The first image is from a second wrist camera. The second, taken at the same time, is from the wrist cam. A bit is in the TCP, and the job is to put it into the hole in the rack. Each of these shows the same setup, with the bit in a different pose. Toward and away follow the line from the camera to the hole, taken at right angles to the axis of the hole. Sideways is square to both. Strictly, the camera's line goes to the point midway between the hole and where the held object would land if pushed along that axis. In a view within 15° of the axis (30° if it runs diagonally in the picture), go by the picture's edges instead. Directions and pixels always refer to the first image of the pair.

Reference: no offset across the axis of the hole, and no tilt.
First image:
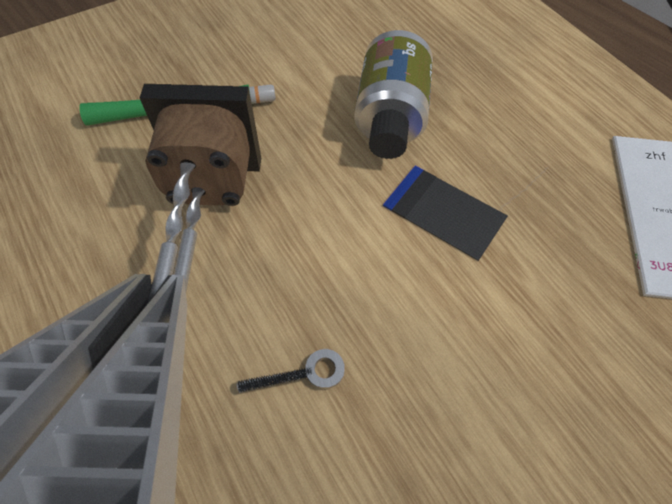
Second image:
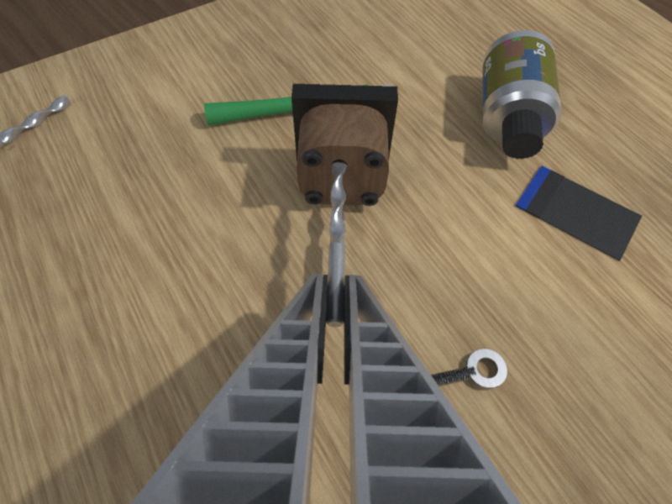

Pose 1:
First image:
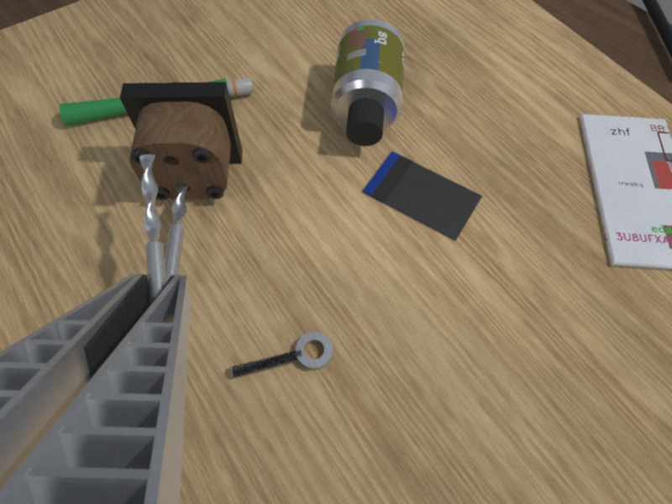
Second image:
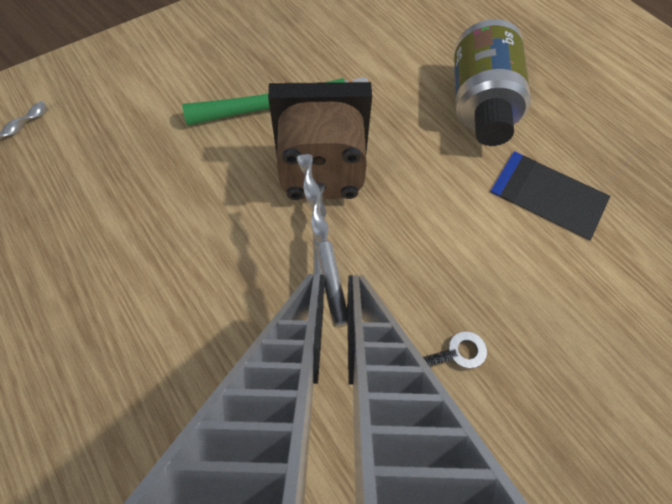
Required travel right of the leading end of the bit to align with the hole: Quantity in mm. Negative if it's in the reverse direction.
7.6

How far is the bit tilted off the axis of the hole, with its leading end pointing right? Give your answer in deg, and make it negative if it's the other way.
-11.7

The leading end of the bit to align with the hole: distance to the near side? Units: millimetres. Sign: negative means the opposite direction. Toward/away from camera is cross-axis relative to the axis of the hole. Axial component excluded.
-7.0

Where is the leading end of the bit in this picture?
(147, 156)

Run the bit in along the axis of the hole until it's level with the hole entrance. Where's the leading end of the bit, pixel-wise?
(149, 143)

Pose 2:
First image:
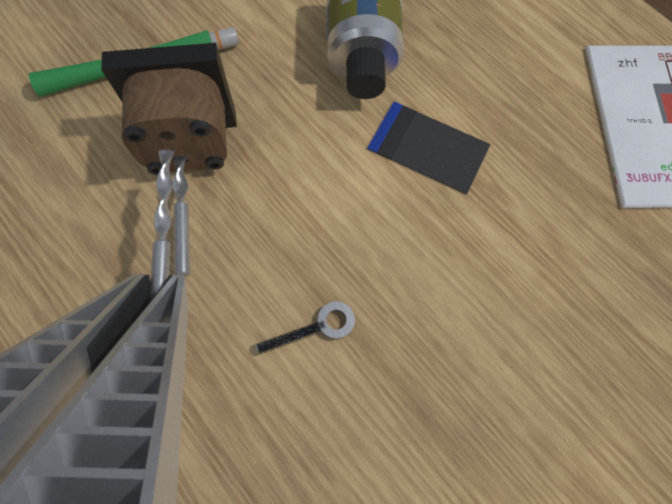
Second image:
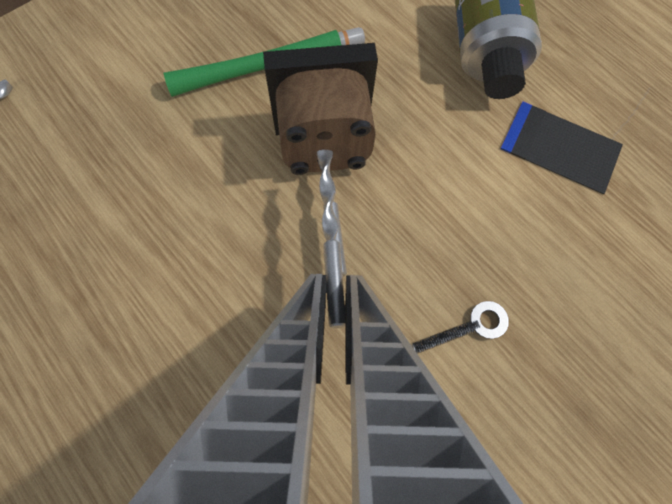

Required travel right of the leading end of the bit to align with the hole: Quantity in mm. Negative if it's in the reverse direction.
0.2

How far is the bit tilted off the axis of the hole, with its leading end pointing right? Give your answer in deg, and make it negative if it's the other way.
3.0

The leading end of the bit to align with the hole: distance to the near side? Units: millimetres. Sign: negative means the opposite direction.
1.2

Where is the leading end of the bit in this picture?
(166, 151)

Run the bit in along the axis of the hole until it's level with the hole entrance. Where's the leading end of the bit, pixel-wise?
(166, 138)
